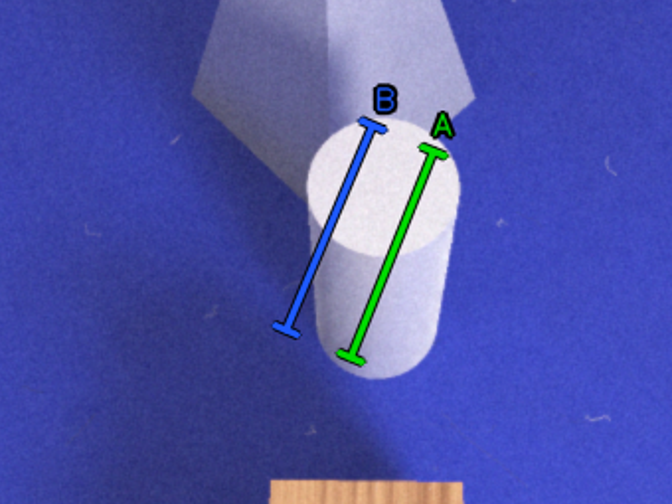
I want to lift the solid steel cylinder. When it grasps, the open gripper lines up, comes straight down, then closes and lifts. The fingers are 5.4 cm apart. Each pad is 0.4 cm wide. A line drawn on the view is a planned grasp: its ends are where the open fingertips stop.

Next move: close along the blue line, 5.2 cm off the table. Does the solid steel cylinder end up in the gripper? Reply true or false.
false
